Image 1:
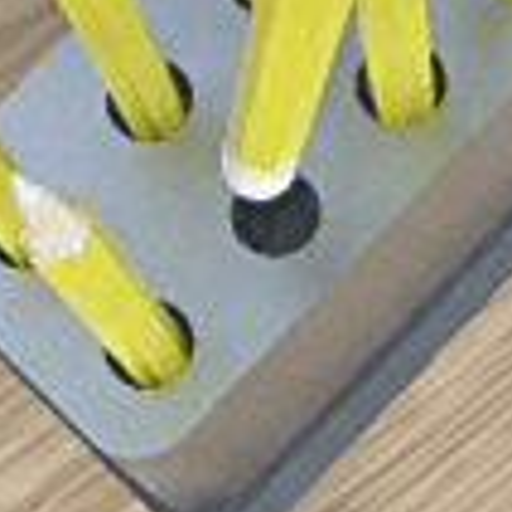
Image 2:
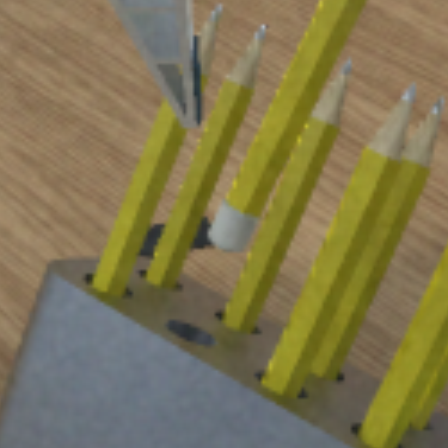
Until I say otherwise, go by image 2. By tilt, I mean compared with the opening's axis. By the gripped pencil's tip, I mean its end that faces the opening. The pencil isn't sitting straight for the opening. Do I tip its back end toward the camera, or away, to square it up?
Away
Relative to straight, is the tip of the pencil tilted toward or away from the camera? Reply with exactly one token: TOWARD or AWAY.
AWAY
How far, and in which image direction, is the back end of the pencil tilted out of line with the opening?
3° to the right
